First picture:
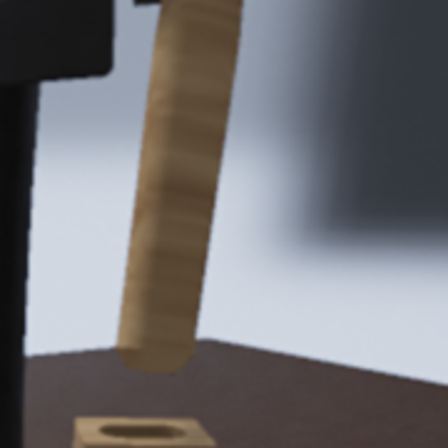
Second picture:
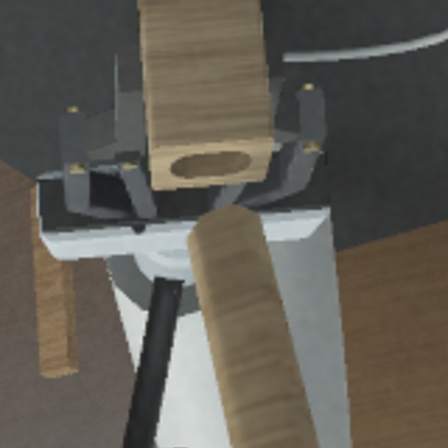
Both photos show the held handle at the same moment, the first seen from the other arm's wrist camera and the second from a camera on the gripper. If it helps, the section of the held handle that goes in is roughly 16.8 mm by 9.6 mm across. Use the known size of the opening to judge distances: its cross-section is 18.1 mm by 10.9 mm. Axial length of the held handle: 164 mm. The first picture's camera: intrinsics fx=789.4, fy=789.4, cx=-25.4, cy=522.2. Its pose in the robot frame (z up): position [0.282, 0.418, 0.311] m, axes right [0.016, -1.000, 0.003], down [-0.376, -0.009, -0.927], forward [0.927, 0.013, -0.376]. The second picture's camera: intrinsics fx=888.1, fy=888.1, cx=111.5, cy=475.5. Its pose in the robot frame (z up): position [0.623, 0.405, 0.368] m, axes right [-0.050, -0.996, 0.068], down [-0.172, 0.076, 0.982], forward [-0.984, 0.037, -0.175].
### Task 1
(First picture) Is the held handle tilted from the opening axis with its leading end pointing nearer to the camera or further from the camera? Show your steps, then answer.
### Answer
If it were straight, the held handle would be seen about 78° from end-on
It's seen about 91° from end-on
Its rear end leans 91 - 78 = 13° further from the camera, so its leading end points nearer to the camera
Final answer: Nearer
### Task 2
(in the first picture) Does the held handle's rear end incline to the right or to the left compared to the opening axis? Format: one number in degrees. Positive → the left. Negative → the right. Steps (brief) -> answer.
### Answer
Leading end at (151,371)
50 mm back along its center line: (188,104)
If it were straight, that would be at (177,89)
The difference has a component of 12.7 px to the right
At about 5.62 px/mm, that's 12.7 / 5.62 = 2.3 mm
Its rear end leans asin(2.3 / 50) = 3° that way, so its leading end points to the left
Final answer: -3
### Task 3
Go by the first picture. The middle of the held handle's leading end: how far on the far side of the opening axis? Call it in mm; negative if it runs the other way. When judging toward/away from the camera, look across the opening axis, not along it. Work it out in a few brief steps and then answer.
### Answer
The first picture: leading end at (151,371), opening at (142,431)
The second picture: leading end at (219,216), opening at (210,165)
Let g be the gap along the axis, d the offset away from the first picture's camera, and s the offset to the right in the first picture
s ≈ 0.8 mm
In the first picture it looks 12.0 mm out along the axis: 0.96 g + 0.28 d = 12.0
In the second picture it looks 10.7 mm out along the axis: 0.89 g - 0.44 d + 0.14 s = 10.7
Solving: g = 12.3 mm, d = 0.8 mm
Final answer: 0.8
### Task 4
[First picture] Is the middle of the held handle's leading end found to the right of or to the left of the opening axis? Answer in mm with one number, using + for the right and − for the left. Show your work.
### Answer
Leading end at (151,371), opening at (142,431)
Gap along the axis ≈ 12.3 mm
Pushed straight in, it lands at (146,430)
Its miss has a component of 4.0 px to the right
Scale that way ≈ 4.93 px/mm
Offset = 4.0 / 4.93 = 0.8 mm
Final answer: 0.8
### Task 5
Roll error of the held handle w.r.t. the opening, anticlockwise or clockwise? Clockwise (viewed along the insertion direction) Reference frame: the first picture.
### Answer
Anticlockwise
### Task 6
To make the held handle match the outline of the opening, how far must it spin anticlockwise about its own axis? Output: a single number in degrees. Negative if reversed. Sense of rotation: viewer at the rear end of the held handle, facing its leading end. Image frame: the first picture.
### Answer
-20
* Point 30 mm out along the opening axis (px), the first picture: (155,280)
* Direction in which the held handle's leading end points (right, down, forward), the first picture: [-0.10, 0.98, 0.18]
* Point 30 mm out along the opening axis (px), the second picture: (222,294)
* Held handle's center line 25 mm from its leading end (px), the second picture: (242,313)
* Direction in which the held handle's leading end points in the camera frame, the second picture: [-0.15, -0.92, 0.37]
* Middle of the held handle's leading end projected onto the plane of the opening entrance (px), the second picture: (214,163)
